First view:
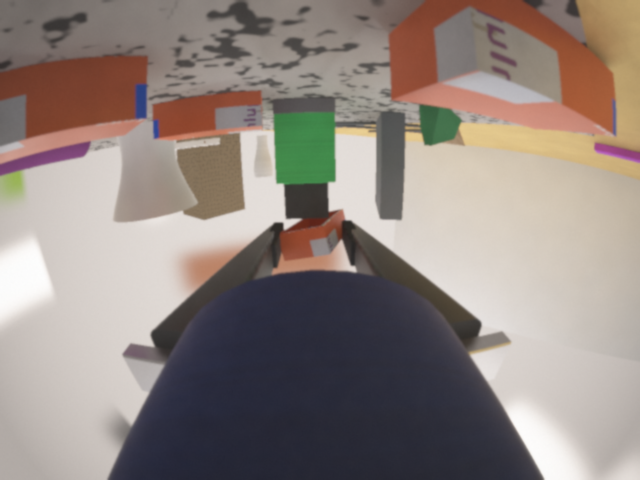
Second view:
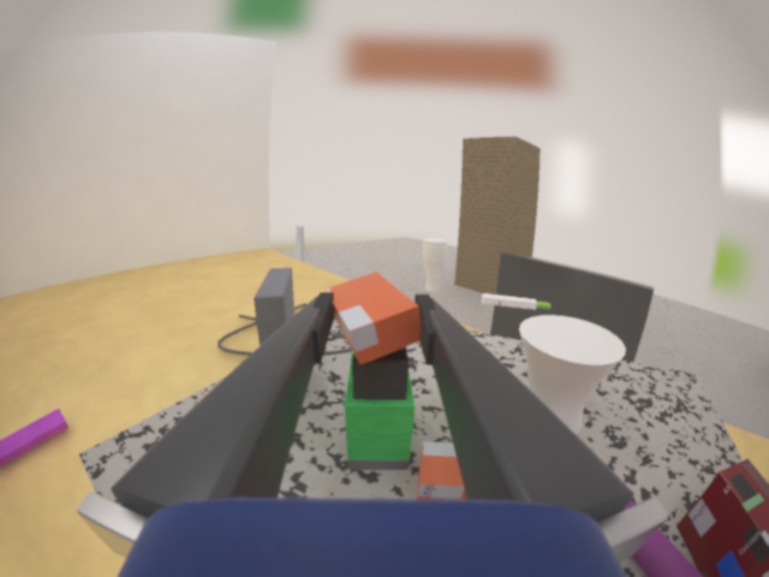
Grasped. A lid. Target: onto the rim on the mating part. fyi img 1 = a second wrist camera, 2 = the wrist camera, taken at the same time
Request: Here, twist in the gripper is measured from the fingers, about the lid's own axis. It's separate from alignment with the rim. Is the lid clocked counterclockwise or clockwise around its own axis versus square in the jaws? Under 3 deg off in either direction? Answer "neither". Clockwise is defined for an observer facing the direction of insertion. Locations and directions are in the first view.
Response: counterclockwise
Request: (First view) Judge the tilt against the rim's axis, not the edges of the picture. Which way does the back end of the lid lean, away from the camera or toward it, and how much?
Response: Toward the camera, 7 degrees.
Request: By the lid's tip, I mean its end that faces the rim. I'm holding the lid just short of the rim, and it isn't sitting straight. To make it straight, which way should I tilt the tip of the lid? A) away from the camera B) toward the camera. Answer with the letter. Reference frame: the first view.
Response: B
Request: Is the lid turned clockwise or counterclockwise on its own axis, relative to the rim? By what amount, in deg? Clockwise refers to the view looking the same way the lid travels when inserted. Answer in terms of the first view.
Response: 19 deg counterclockwise
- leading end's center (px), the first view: [313, 220]
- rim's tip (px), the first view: [307, 209]
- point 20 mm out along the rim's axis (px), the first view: [308, 239]
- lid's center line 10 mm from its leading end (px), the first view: [317, 235]
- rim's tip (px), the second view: [380, 338]
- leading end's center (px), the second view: [373, 326]
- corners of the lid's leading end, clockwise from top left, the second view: [333, 316], [382, 298], [424, 339], [360, 365]
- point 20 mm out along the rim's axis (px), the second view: [380, 298]
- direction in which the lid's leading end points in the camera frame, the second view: [0.20, 0.89, 0.40]
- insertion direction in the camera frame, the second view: [-0.03, 0.95, 0.30]
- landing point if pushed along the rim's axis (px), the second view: [373, 339]
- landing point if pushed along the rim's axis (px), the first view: [312, 209]
